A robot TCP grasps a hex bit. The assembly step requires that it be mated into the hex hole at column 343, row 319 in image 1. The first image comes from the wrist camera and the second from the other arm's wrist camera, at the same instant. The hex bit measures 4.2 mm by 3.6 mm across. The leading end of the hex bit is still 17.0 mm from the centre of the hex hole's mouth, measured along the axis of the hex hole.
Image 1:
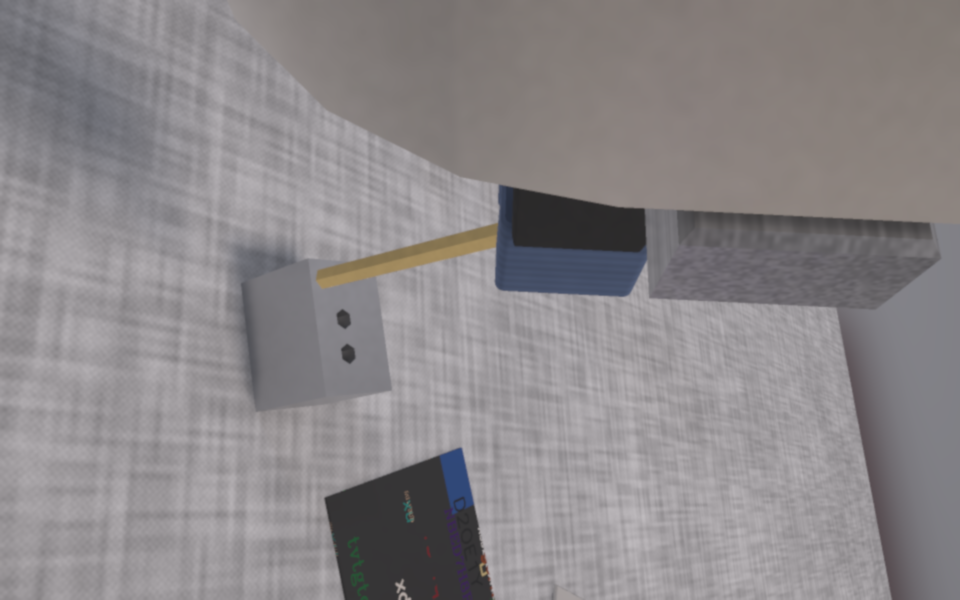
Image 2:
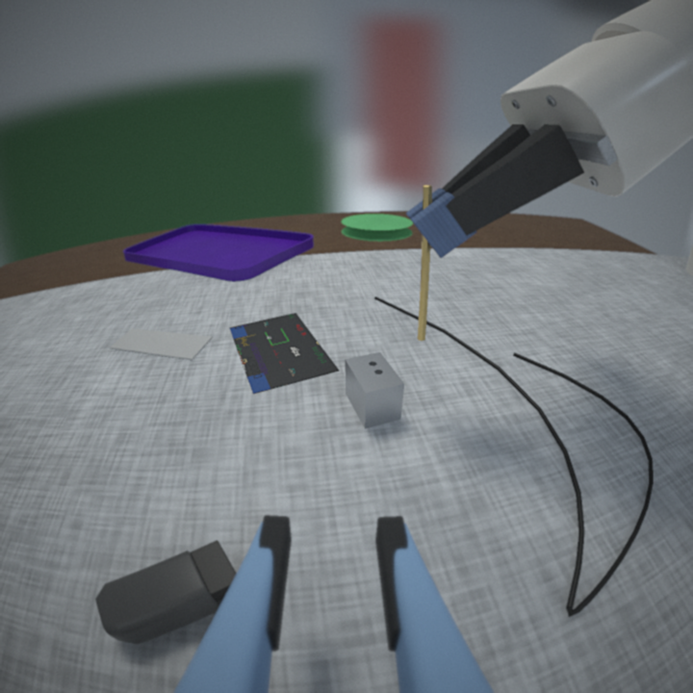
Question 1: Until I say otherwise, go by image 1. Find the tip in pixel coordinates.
[322, 278]

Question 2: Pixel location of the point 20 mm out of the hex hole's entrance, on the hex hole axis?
[410, 299]

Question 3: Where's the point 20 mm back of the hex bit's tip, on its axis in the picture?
[401, 259]

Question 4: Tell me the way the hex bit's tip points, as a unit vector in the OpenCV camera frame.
[-0.79, 0.15, 0.59]

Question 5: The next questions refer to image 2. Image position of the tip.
[421, 339]

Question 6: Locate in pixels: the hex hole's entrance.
[378, 371]

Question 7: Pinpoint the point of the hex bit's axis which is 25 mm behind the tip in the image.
[424, 291]

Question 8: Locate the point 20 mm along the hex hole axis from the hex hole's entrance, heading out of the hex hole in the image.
[380, 337]

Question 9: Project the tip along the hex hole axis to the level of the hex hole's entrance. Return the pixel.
[418, 367]

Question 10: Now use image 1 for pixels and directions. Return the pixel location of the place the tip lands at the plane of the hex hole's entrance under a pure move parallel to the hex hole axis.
[265, 298]

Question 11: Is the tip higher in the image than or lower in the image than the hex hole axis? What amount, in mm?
9.0 mm higher

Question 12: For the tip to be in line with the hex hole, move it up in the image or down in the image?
Down

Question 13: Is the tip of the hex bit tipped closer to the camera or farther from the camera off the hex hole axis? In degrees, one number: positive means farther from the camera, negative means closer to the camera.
+1

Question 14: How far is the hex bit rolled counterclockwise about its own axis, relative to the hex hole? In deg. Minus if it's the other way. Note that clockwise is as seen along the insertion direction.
-18

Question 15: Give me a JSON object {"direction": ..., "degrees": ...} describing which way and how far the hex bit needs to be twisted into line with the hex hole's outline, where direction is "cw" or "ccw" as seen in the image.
{"direction": "ccw", "degrees": 18}

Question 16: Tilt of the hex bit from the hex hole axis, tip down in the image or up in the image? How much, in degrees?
3 degrees up

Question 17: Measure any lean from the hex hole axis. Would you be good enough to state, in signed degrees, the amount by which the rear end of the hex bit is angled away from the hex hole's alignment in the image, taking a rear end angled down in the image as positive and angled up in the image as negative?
+3°

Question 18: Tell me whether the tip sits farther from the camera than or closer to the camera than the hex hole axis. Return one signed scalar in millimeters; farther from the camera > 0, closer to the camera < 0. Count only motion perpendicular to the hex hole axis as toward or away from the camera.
-18.7

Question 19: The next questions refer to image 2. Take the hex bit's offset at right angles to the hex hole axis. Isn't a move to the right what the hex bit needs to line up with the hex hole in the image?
No

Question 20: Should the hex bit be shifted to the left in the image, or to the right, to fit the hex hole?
It should be shifted to the left.

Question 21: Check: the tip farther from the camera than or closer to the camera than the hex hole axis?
Farther
